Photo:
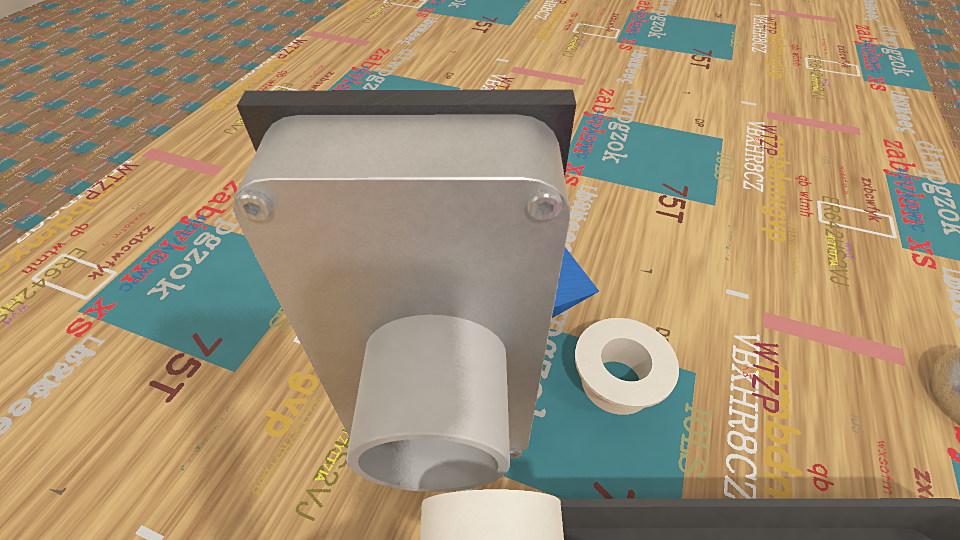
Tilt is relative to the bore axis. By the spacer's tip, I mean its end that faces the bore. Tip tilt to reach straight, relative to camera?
6° away from the camera.

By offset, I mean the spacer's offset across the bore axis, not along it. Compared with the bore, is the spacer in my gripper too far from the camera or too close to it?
It's too far from the camera.

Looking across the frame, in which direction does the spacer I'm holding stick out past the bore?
To the right.
